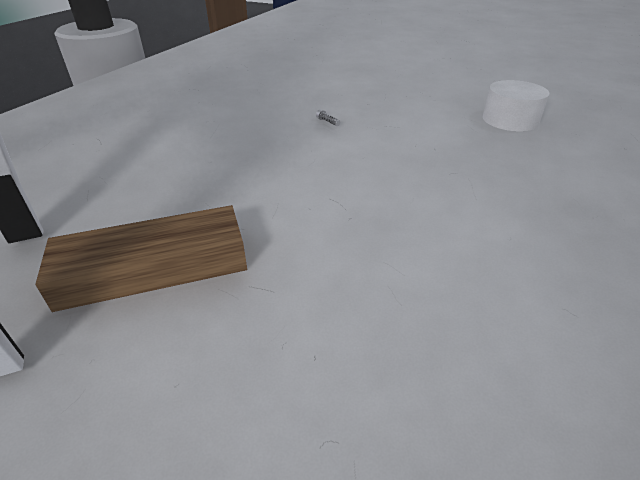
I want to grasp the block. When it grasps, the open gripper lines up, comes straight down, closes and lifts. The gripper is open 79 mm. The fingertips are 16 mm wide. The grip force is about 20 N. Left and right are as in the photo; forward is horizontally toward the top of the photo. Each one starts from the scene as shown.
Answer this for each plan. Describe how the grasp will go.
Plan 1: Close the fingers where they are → The fingers miss it, and close on air.
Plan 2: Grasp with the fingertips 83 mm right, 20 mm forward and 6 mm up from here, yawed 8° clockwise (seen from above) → It's held firmly, and lifts cleanly.
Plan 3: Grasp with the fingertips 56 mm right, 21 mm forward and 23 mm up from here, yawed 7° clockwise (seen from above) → The fingers miss it, and close on air.
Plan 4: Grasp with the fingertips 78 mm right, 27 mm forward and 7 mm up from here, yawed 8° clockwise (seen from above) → It's held firmly, and lifts cleanly.
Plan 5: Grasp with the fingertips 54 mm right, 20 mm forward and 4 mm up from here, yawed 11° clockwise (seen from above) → It's held firmly, and lifts cleanly.
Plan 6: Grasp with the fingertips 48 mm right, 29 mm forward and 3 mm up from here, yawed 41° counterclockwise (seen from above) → A finger hits the block on the way in.
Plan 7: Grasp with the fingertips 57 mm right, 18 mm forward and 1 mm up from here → It's held firmly, and lifts cleanly.
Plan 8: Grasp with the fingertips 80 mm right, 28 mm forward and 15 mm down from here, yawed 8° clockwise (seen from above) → A finger hits the table on the way in.
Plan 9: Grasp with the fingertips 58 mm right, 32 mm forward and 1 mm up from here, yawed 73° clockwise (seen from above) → A finger hits the block on the way in.
